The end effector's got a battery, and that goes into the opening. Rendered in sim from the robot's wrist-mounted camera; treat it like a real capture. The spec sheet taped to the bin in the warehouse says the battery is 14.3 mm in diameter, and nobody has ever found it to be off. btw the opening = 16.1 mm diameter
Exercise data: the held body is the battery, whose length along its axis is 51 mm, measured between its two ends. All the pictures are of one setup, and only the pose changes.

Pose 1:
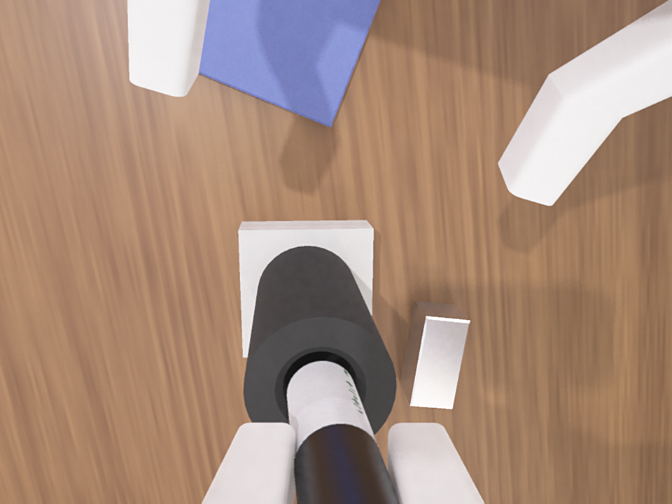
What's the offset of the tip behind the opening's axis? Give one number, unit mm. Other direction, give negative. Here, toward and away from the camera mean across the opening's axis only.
0.2
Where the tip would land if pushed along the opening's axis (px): (320, 390)

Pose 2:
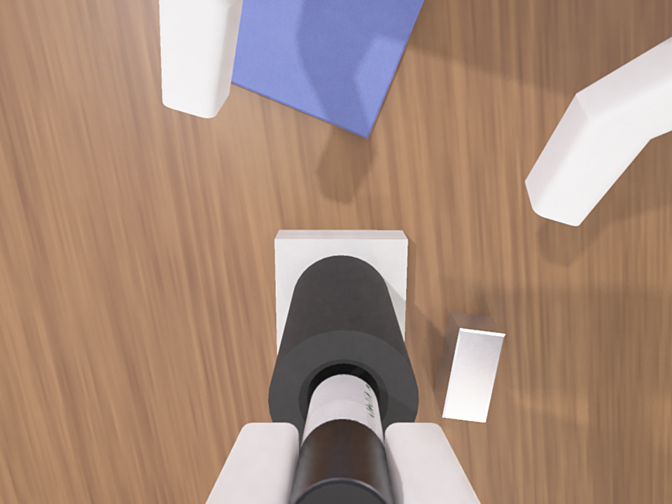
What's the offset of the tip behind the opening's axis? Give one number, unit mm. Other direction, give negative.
0.0
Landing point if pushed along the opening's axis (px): (343, 401)

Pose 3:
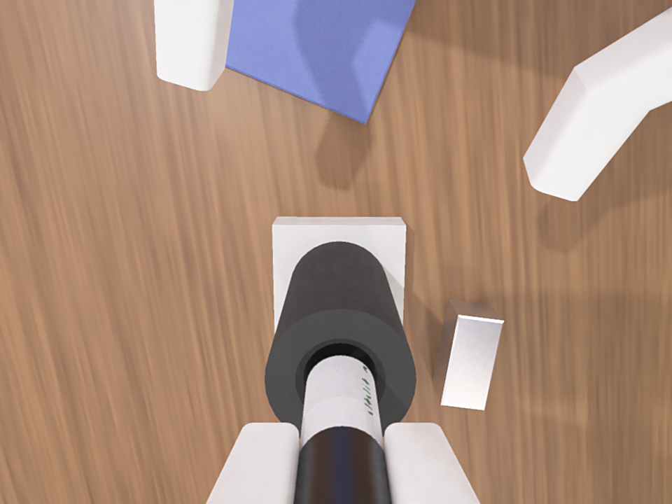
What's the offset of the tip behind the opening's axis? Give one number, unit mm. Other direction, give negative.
0.0
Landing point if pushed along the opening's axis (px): (340, 381)
